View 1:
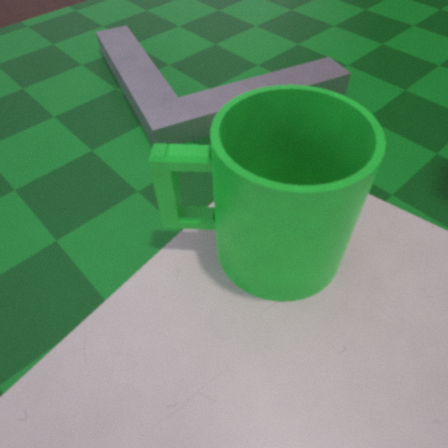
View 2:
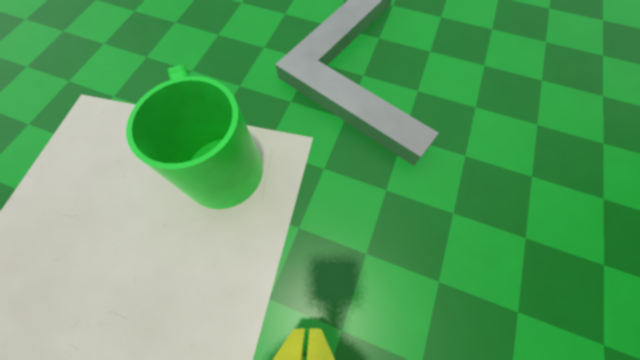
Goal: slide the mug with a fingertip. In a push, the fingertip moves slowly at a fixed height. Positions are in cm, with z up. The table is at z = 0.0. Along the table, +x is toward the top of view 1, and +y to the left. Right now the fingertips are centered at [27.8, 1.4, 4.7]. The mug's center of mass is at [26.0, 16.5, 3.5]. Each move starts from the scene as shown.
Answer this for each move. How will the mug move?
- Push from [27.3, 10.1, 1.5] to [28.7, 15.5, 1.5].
It slides, and turns counterclockwise by about 25° (seen from above).
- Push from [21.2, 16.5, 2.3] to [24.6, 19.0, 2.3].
It slides, and turns clockwise by about 15° (seen from above).
